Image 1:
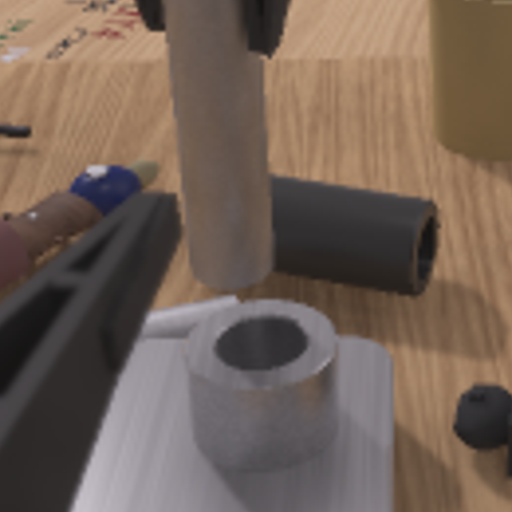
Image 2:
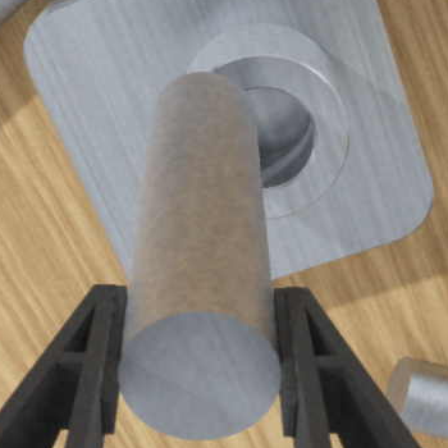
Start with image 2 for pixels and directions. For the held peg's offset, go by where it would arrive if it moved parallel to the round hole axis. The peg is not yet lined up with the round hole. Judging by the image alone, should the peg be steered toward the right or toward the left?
Toward the right
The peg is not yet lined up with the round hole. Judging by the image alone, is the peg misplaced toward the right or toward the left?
Toward the left
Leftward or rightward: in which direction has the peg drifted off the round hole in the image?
Leftward
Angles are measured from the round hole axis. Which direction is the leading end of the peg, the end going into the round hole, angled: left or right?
left
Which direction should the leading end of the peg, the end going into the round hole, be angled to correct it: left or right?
right
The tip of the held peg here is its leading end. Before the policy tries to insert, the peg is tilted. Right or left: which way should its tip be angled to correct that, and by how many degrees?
Right, 2 degrees
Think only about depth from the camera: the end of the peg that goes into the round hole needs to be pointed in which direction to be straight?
Away from the camera
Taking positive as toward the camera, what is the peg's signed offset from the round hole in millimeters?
+7.0 mm
